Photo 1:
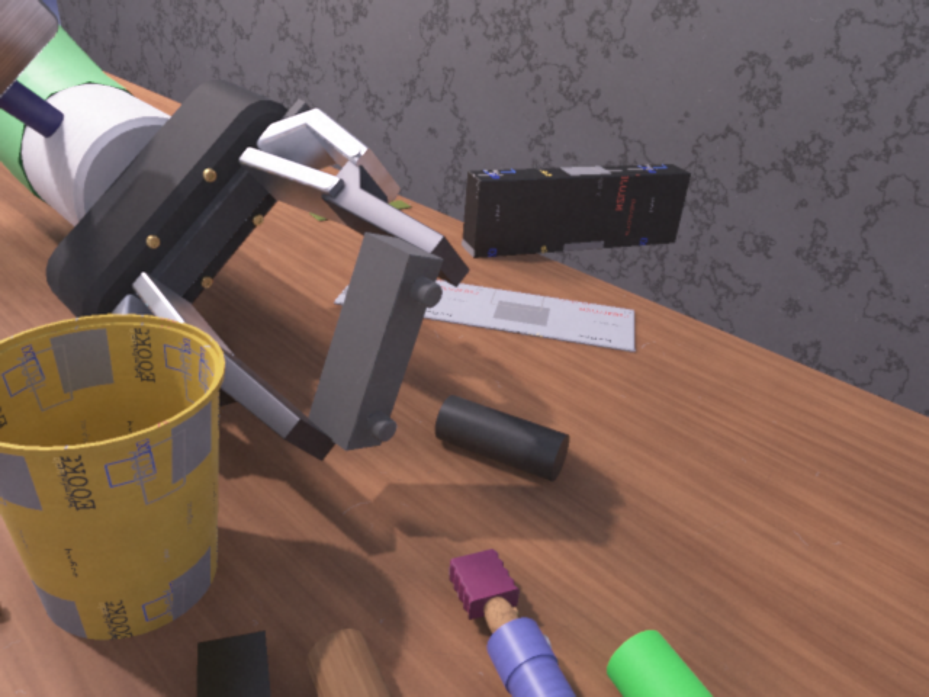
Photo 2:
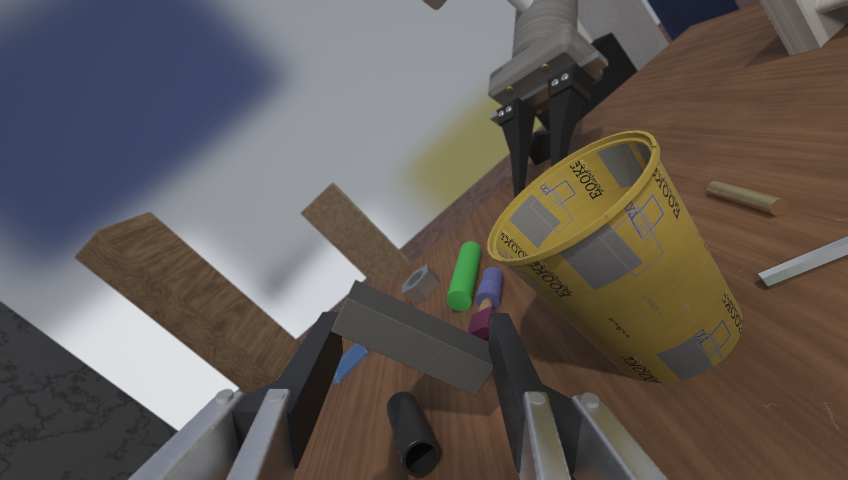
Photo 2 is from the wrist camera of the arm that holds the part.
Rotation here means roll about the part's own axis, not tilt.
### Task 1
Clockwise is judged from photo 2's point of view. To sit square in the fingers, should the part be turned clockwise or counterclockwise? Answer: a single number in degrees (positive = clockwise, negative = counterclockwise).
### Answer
-28

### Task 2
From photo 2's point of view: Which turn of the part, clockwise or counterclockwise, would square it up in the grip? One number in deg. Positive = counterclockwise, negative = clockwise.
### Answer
28

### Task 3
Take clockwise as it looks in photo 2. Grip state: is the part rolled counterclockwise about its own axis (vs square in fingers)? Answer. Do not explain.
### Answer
no

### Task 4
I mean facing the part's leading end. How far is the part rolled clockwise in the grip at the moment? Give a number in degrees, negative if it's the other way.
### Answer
-28

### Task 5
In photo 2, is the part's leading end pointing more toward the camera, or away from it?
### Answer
away
